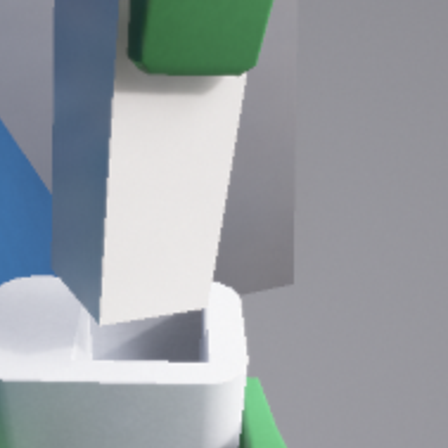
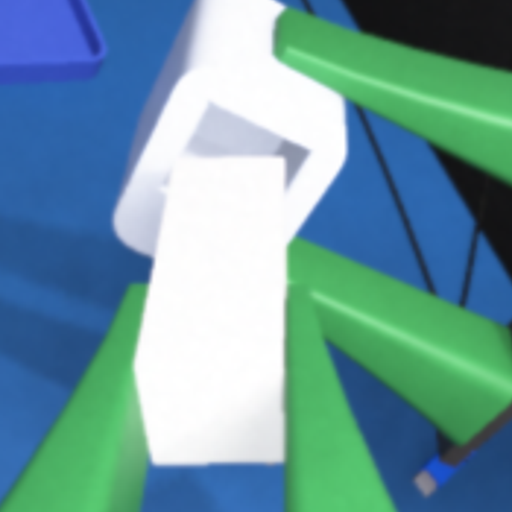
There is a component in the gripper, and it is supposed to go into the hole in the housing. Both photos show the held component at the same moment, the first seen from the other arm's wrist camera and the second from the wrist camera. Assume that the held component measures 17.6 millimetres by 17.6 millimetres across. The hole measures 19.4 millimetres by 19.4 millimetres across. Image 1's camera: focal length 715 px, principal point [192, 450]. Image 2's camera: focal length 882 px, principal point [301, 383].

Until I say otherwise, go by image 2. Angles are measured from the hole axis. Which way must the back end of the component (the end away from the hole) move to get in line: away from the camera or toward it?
Away from the camera

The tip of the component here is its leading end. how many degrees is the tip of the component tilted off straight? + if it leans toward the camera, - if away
-6°

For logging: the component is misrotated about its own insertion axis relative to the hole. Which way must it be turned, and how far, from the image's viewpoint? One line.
clockwise 30 degrees

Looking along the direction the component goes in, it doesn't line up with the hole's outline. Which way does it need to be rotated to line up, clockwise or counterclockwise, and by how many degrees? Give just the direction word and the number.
clockwise 30

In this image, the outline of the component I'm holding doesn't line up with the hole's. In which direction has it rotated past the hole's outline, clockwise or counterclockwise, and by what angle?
Counterclockwise, 30°.

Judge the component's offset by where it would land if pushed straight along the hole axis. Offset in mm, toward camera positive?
-2.2 mm

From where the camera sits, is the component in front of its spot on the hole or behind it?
behind

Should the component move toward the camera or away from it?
toward
